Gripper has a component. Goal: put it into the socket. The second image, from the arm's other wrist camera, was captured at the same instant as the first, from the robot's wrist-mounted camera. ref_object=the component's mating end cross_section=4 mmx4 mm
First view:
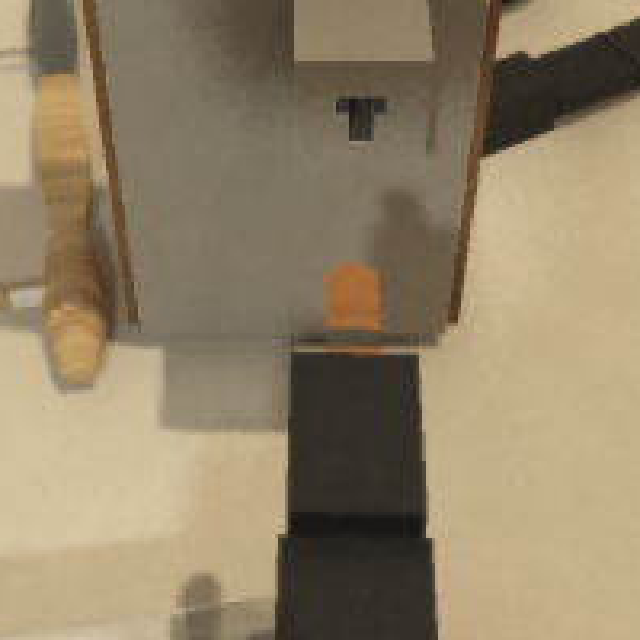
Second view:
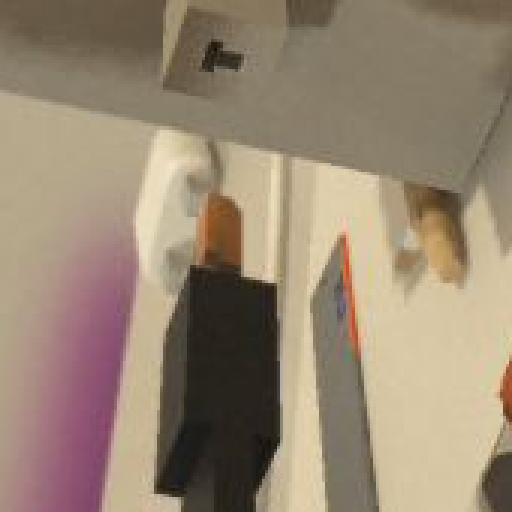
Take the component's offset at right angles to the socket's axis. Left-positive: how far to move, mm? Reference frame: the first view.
-1.4 mm

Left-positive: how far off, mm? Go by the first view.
1.4 mm
